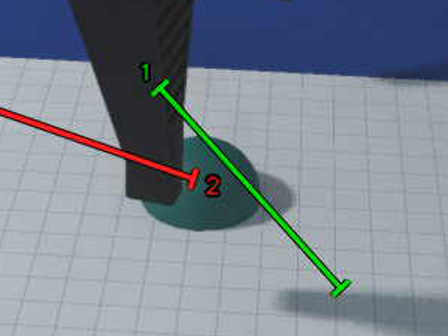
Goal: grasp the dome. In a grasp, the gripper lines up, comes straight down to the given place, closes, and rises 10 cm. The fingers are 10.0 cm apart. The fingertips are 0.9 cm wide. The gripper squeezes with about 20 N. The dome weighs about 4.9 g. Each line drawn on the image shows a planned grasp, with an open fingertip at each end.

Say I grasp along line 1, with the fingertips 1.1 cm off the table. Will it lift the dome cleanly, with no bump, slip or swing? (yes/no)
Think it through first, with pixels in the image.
Open fingertips: [159, 87] and [340, 288]
Way in: clear.
The fingers overlap it by 0.5 cm from their tips.
They meet a corner or a slope.
That's too steep for friction to hold.
Answer: no
